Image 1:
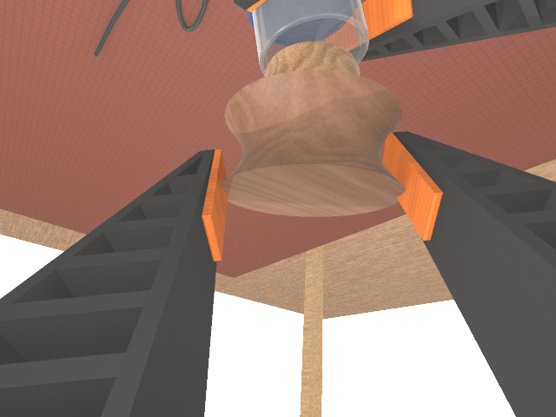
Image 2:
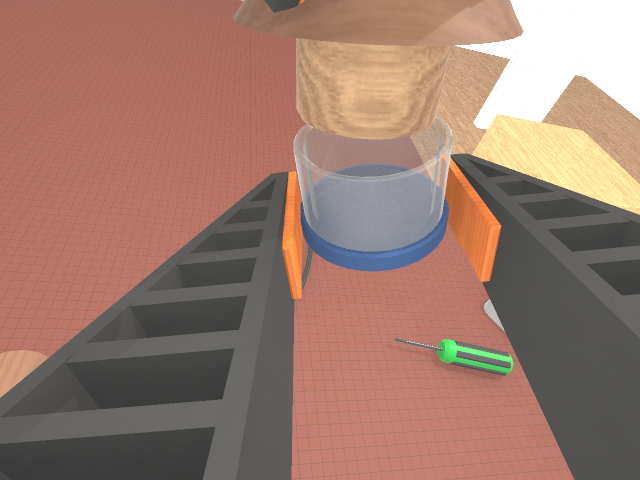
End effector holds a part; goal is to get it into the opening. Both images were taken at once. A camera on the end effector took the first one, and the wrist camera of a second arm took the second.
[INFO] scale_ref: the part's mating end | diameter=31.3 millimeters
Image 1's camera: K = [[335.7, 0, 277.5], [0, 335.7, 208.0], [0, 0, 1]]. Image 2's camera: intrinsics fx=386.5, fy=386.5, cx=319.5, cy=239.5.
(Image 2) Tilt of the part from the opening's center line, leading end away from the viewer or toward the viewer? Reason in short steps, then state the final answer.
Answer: If it were straight, the part would be seen about 64° from end-on
It's seen about 72° from end-on
Its rear end leans 72 - 64 = 8° away from the viewer, so its leading end points toward the viewer
So: Toward
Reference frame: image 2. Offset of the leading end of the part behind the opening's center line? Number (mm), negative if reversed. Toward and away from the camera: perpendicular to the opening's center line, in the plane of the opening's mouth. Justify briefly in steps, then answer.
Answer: Image 2: leading end at x=365, y=114, opening at x=370, y=135
Image 1: leading end at x=311, y=73, opening at x=313, y=57
Let g be the gap along the axis, d the offset away from image 2's camera, and s the offset to the right in image 2
s ≈ -1.1 mm
In image 2 it looks 4.6 mm out along the axis: 0.88 g + 0.48 d = 4.6
In image 1 it looks -1.6 mm across the axis (right is positive): -0.89 d - 0.45 s = -1.6
Solving: g = 3.9 mm, d = 2.4 mm
So: +2.4
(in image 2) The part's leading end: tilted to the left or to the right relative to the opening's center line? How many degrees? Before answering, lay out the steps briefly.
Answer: Leading end at x=365, y=114
20 mm back along its center line: x=374, y=13
If it were straight, that would be at x=362, y=16
The difference has a component of 12.7 px to the right
At about 5.19 px/mm, that's 12.7 / 5.19 = 2.4 mm
Its rear end leans asin(2.4 / 20) = 7° that way, so its leading end points to the left
So: 7° left
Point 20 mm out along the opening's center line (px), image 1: x=324, y=112
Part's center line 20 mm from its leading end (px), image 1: x=310, y=127
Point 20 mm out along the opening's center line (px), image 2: x=368, y=42
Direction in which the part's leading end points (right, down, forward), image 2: [-0.03, 0.80, 0.59]
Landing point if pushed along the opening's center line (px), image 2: x=365, y=130
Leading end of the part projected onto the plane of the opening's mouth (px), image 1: x=310, y=62
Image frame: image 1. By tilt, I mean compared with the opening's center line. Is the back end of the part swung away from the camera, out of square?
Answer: No
